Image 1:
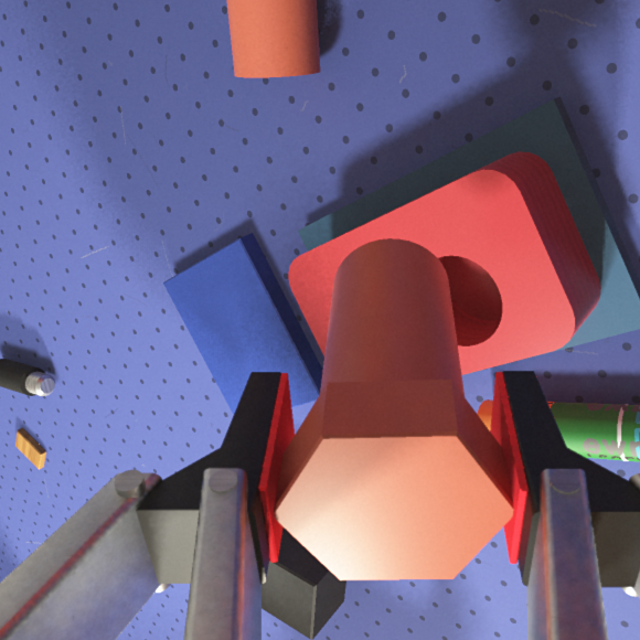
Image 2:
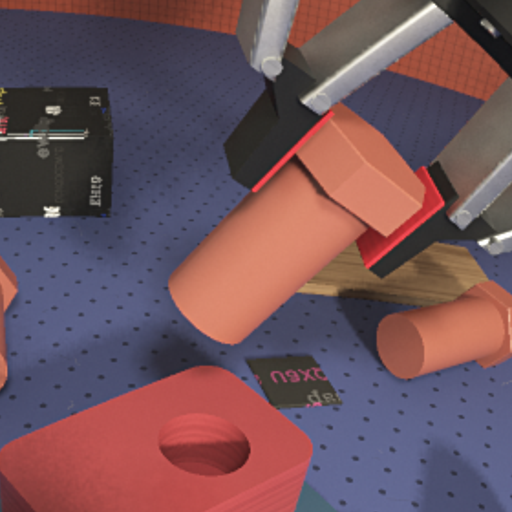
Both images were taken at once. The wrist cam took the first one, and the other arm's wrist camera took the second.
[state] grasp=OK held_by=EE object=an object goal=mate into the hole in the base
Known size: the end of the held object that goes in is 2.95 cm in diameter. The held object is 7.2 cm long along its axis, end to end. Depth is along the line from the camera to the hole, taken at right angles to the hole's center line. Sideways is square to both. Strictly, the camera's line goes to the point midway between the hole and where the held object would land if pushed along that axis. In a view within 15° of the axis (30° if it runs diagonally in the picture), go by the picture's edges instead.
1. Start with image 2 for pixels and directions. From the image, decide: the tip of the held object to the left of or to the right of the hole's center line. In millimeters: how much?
5.4 mm left
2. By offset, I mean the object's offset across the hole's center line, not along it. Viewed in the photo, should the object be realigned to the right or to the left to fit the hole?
Right
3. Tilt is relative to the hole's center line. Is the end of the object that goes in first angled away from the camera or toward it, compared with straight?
away
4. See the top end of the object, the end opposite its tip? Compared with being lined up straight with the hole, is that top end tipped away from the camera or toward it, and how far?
Toward the camera, 1.6 degrees.
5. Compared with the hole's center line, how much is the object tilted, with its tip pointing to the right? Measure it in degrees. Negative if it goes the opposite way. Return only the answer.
-31.3
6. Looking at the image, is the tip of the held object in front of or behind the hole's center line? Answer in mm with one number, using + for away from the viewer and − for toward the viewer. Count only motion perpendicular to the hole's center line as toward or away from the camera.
17.7
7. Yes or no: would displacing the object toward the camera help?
Yes
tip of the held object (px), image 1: (390, 289)
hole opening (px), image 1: (456, 301)
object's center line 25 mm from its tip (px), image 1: (391, 348)
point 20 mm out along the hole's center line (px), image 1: (427, 325)
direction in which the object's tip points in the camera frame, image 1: [0.03, -0.56, 0.83]
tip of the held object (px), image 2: (208, 306)
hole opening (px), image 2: (204, 443)
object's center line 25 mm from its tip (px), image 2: (261, 254)
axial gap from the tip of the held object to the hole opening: 40.7 mm
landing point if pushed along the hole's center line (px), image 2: (193, 406)
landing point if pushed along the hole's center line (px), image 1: (458, 245)
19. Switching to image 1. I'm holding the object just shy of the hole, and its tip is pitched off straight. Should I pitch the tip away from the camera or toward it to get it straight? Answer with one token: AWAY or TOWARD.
TOWARD
